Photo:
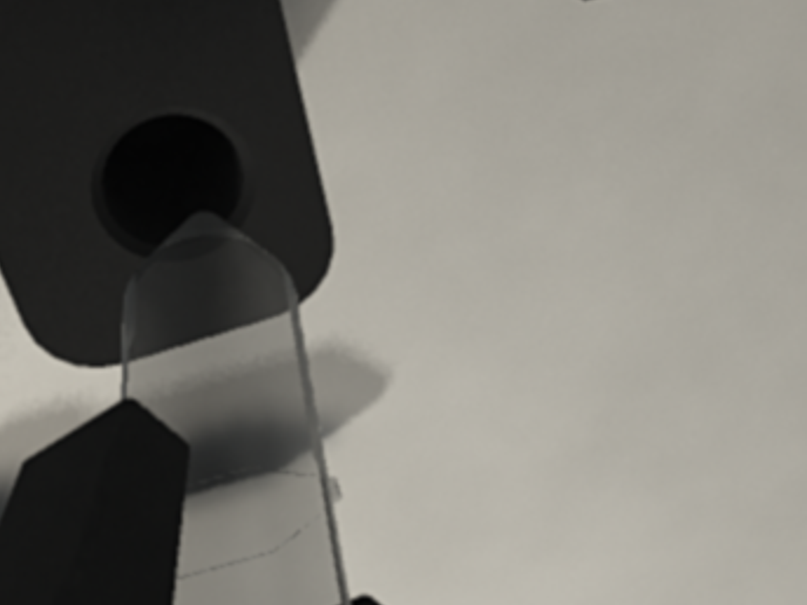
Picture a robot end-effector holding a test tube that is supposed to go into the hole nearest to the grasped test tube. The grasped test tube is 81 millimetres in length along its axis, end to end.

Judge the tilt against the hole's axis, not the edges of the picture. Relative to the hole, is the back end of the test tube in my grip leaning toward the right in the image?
No

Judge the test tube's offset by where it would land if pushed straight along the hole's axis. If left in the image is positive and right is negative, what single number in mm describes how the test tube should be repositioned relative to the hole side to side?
+2 mm

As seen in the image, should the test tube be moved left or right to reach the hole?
Left

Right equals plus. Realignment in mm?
-2 mm

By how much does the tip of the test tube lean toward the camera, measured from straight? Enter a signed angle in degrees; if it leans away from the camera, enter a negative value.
2°

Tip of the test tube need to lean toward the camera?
No

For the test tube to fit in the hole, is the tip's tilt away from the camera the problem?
No

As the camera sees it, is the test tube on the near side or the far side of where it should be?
the near side

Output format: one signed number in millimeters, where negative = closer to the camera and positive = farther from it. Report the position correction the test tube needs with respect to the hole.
4
